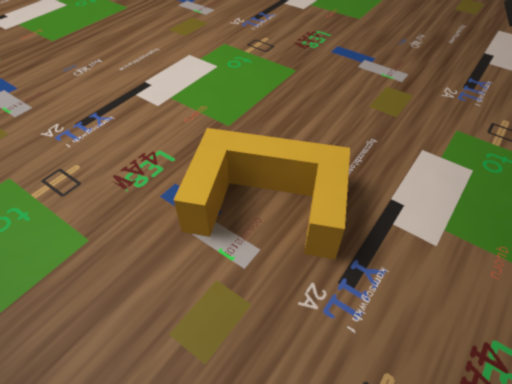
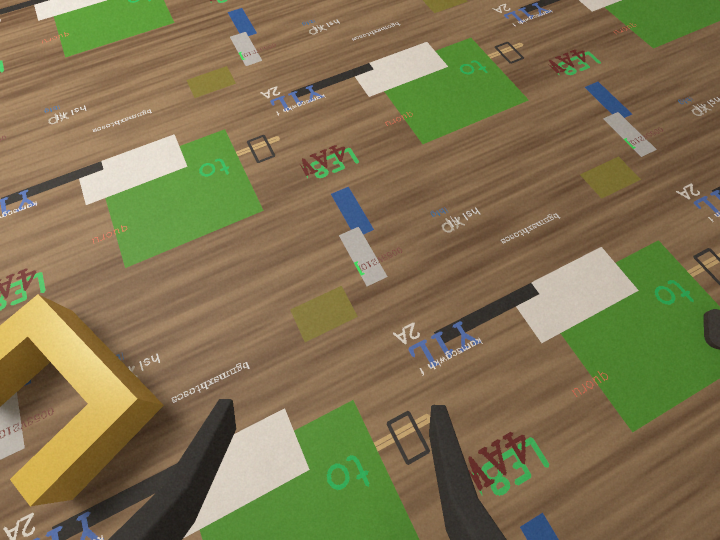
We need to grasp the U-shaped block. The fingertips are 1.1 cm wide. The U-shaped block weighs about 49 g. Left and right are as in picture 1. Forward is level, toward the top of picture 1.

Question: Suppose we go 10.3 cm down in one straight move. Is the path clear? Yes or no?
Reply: No
